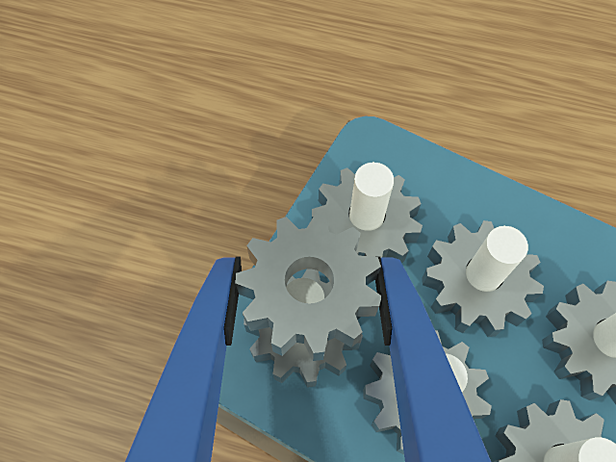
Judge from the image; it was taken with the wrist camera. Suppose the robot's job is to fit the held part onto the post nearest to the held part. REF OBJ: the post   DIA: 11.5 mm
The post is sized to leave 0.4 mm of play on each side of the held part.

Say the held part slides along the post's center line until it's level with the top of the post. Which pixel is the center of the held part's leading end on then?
(309, 297)

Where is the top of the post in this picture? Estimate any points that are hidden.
(303, 297)

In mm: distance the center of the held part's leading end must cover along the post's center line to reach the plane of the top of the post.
5.5 mm

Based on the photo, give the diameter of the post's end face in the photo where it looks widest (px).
42 px

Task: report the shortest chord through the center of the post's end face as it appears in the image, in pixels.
40 px

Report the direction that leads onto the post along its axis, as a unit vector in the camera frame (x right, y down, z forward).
[0.00, 0.40, 0.91]

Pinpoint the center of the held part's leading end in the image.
(309, 291)

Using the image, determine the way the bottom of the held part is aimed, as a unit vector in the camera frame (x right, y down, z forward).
[-0.01, 0.40, 0.91]

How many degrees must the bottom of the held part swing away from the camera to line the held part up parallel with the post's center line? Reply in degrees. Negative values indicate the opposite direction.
0

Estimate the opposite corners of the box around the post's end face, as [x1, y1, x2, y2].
[282, 278, 324, 318]

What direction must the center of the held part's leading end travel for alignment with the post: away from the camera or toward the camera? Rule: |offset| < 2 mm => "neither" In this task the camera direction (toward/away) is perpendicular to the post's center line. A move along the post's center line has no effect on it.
neither

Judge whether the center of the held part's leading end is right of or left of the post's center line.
Right

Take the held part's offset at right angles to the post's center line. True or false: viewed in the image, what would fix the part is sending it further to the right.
False

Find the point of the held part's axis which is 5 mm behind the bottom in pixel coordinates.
(309, 284)

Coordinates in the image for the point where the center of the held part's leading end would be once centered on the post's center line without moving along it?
(303, 291)

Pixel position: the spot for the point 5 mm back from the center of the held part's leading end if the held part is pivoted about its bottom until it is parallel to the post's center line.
(309, 284)
